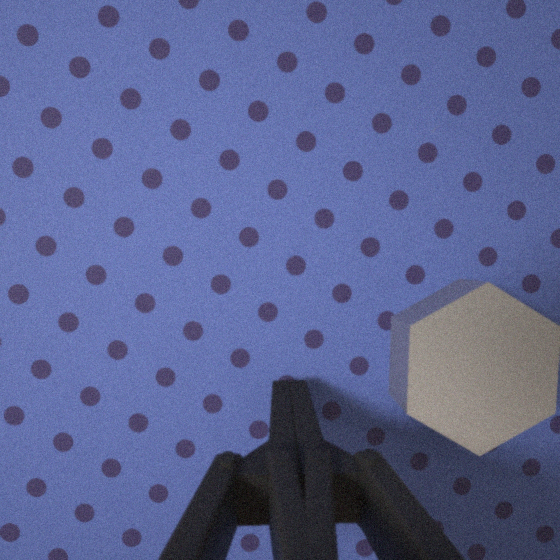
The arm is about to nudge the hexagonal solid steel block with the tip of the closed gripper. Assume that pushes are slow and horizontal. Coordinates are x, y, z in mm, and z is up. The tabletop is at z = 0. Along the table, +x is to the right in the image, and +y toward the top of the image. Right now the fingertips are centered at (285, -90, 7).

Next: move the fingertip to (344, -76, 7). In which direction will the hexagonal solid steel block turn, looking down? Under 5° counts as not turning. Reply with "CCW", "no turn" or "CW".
no turn

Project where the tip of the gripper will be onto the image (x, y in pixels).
(435, 364)

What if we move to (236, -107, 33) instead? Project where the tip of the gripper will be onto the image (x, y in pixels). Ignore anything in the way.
(149, 483)

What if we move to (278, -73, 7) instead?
(273, 360)
